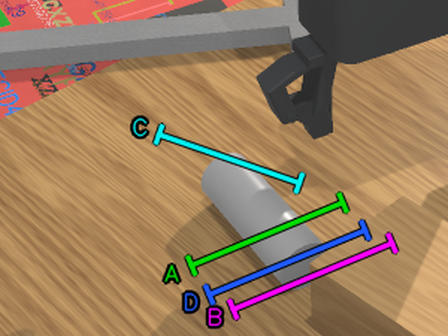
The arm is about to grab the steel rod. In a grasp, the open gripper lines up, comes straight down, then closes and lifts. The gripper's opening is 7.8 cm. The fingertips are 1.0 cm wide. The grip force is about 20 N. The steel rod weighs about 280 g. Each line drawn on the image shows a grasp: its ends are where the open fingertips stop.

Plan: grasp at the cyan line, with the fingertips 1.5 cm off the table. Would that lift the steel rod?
No
